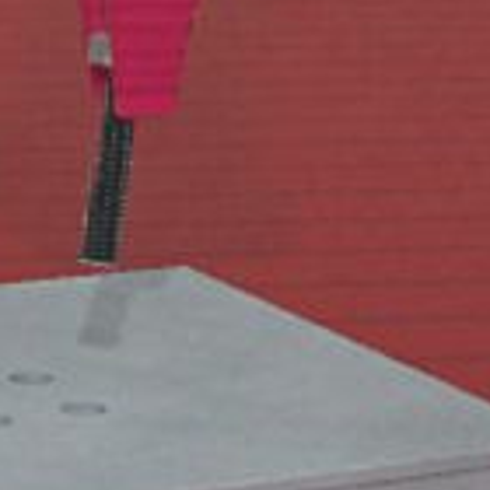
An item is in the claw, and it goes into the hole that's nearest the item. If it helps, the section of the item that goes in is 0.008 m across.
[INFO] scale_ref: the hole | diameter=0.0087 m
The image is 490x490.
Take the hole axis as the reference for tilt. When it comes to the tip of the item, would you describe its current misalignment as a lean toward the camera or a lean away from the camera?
Toward
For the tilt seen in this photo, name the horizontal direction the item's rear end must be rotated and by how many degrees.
Left, 6.6°
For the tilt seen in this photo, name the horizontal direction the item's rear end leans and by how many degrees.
Right, 6.6°
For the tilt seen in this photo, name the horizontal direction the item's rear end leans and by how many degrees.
Right, 6.6°
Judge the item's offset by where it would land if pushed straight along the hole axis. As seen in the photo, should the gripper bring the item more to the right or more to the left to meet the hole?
It should bring it more to the left.
